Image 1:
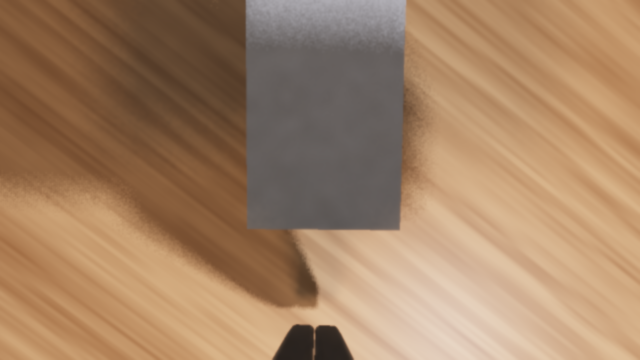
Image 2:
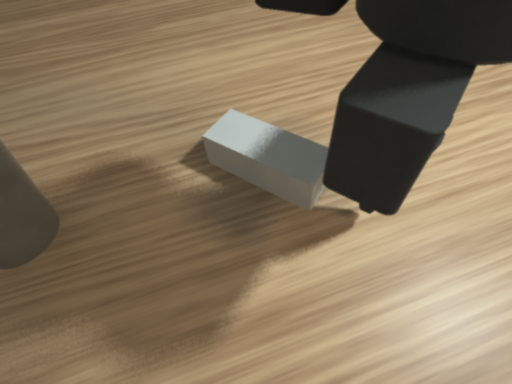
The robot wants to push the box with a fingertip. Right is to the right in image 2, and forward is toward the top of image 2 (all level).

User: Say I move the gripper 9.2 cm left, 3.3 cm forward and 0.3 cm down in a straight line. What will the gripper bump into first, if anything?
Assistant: The box
